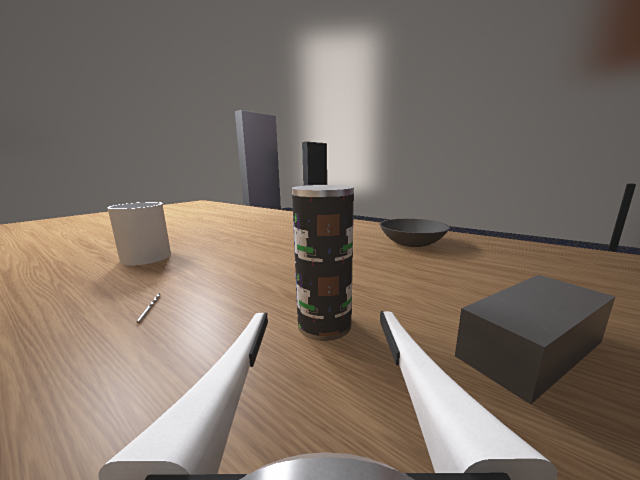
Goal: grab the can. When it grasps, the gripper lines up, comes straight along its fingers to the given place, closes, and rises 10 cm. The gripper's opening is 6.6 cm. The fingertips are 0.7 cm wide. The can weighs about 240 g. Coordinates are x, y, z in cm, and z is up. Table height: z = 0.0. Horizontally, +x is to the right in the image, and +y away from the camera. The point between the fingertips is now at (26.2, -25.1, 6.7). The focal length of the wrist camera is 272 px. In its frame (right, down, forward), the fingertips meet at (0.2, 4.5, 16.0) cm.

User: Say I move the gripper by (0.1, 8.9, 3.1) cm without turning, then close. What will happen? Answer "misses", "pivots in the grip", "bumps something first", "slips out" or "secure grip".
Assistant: secure grip

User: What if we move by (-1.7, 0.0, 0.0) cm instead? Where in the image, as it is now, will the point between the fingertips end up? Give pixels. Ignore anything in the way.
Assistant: (294, 317)

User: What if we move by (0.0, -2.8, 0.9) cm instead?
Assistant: (324, 330)
